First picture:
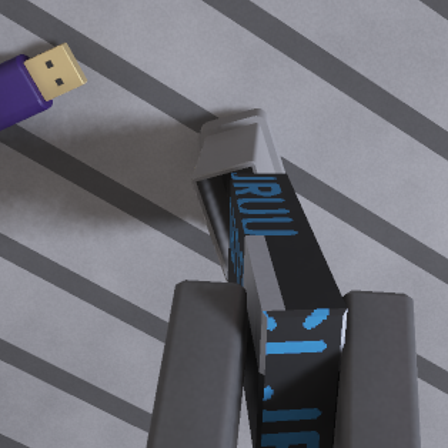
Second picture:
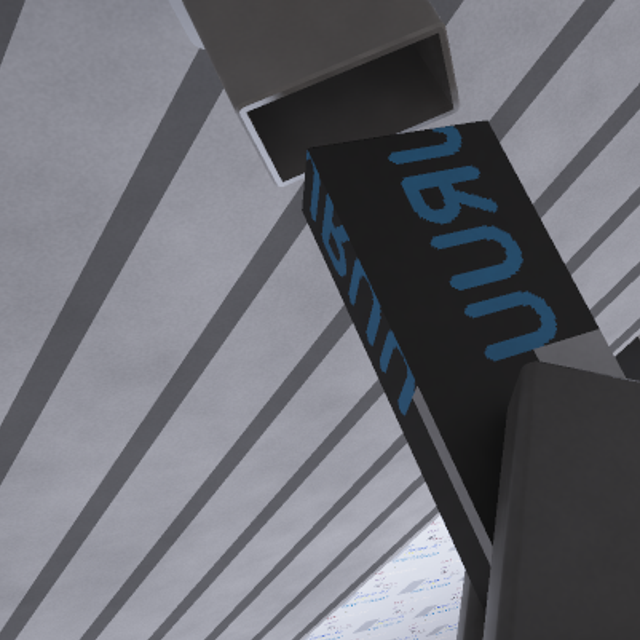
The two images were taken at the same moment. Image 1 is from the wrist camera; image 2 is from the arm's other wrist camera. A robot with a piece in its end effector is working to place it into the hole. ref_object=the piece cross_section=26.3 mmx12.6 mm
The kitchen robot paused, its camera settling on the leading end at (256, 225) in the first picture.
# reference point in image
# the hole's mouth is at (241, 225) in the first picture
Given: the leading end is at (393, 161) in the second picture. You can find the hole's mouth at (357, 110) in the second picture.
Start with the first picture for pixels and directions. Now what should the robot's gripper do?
Swing the piece's back end 8° left, pivoting on its leading end. Turn it 19° counterclockwise, as seen from its back end. Move the piece 3.6 mm left and 3.1 mm farther from the camera. Then slide it straight in.
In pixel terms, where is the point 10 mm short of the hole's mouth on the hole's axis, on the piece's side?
(238, 242)
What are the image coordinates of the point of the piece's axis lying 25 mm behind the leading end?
(269, 274)
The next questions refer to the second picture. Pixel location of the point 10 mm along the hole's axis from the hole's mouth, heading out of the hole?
(385, 160)
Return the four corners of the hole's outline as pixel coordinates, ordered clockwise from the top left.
(246, 112), (438, 32), (453, 109), (282, 182)
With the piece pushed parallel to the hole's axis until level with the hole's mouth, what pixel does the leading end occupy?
(375, 129)
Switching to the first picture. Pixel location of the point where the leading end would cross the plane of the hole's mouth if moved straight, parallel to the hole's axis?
(257, 214)
